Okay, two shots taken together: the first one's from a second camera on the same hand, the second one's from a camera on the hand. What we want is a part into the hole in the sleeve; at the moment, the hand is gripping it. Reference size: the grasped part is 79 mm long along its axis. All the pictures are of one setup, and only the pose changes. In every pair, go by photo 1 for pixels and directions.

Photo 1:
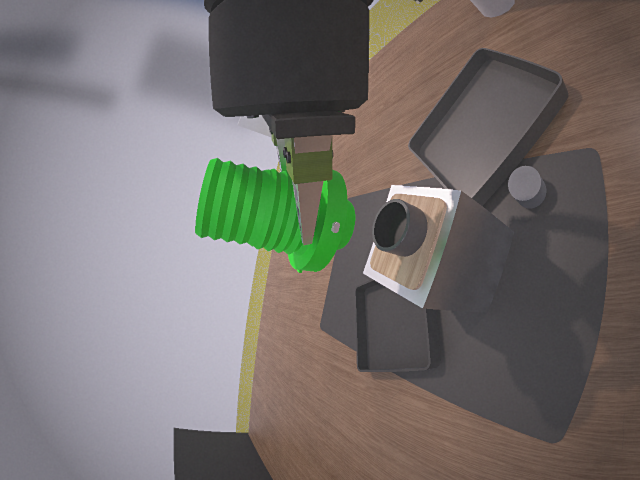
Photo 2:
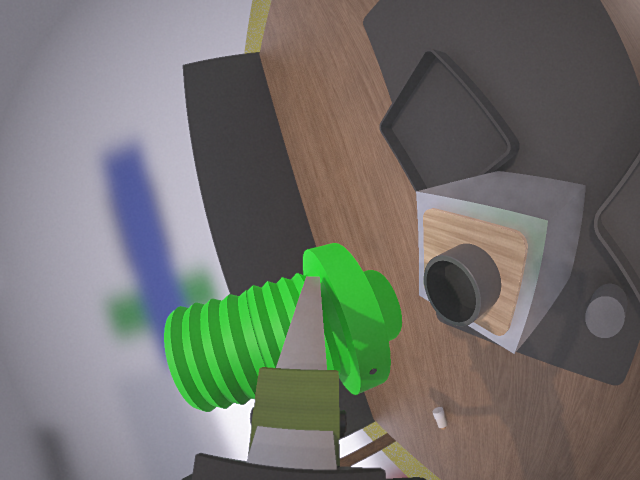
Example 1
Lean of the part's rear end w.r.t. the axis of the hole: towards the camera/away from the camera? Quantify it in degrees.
away, 2 degrees
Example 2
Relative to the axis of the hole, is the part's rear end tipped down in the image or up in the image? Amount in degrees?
down, 5 degrees
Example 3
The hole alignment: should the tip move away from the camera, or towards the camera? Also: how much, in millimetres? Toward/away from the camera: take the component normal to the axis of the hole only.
towards, 4 mm
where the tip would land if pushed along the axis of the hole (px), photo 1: (380, 237)

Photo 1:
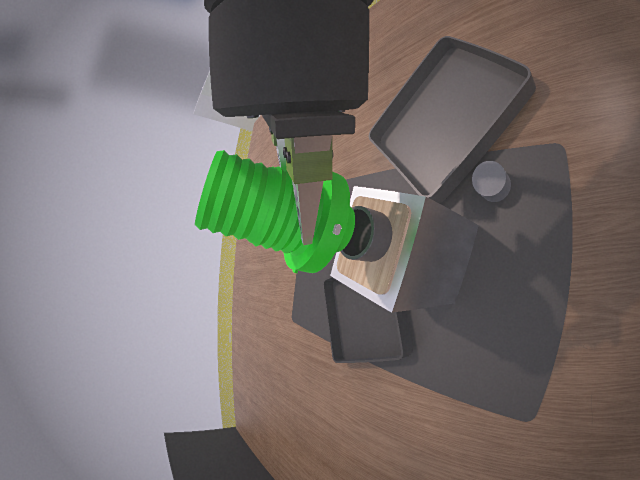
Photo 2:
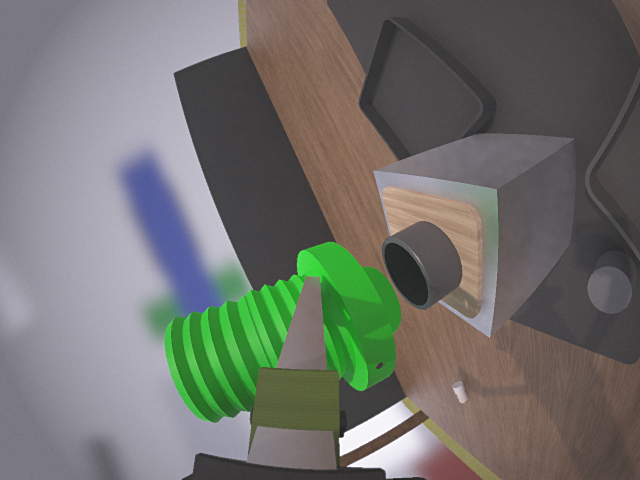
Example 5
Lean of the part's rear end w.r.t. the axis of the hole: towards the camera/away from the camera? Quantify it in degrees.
away, 9 degrees
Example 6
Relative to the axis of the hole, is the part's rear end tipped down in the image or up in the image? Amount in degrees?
up, 5 degrees
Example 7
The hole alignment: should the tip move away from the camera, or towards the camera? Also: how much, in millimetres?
away, 4 mm
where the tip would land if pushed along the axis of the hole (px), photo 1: (358, 232)

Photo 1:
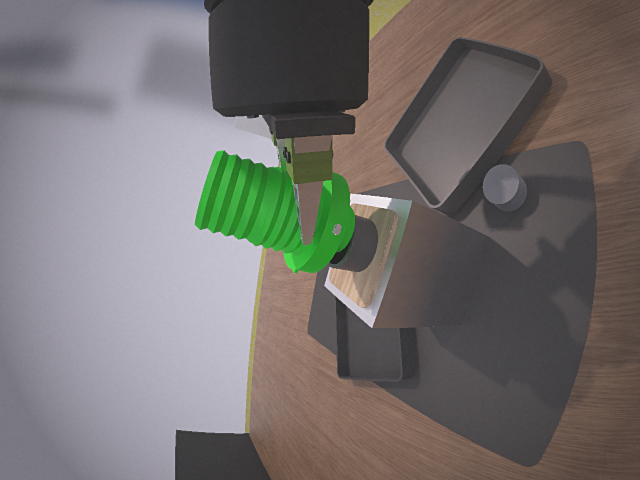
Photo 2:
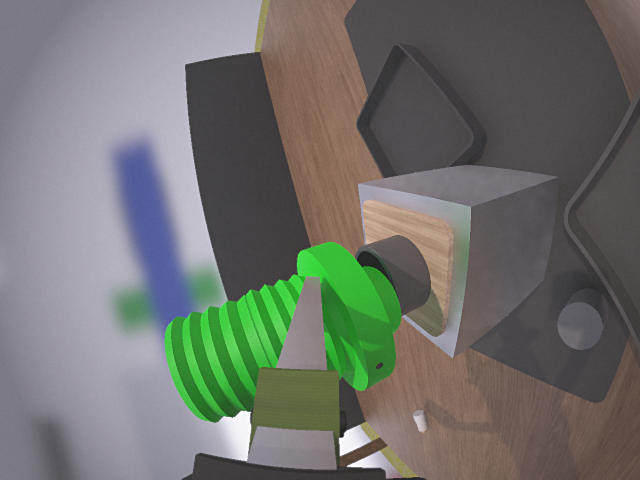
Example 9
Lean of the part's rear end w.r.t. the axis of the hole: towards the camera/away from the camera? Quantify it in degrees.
towards, 1 degree
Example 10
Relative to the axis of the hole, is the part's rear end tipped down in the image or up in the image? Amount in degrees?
up, 2 degrees
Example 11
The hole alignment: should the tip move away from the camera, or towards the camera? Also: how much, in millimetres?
away, 4 mm
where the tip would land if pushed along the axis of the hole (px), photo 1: (342, 229)

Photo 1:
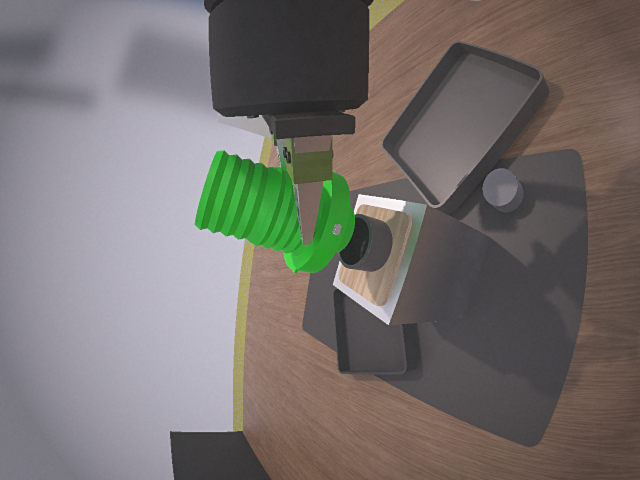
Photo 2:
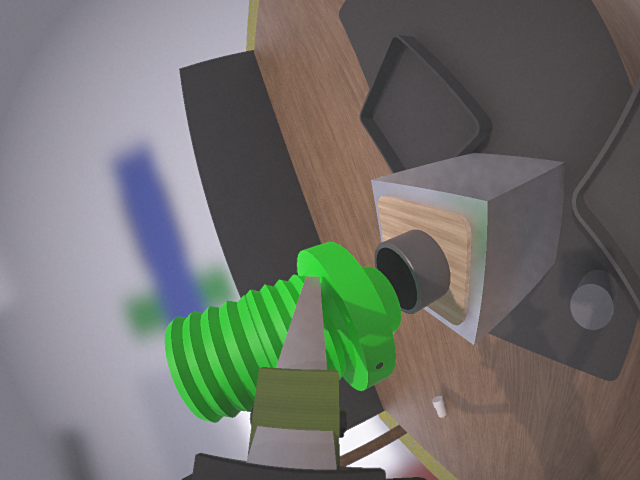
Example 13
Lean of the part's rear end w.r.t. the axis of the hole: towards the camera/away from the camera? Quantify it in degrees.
away, 4 degrees
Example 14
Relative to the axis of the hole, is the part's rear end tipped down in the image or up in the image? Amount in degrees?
up, 3 degrees
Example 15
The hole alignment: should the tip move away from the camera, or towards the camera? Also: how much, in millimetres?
away, 2 mm
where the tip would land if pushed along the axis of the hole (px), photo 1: (356, 232)
